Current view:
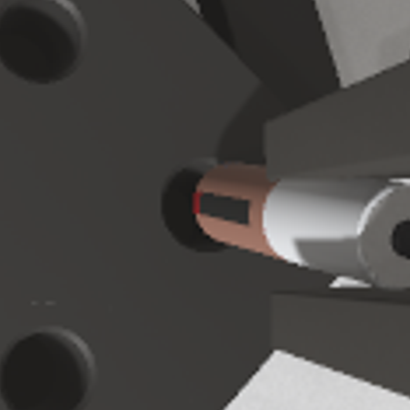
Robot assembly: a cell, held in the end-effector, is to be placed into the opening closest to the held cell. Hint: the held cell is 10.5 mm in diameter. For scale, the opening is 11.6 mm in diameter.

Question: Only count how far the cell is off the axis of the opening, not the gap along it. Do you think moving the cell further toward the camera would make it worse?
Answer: No
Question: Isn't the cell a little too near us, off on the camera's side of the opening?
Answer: No
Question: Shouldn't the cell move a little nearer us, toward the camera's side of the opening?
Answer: Yes
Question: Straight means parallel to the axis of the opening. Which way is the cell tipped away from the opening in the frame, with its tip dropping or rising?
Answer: rising
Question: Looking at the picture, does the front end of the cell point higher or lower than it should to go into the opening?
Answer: higher
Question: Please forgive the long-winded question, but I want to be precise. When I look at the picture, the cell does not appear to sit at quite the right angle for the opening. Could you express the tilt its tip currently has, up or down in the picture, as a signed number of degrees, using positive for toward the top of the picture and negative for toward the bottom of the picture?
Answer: +10.8°
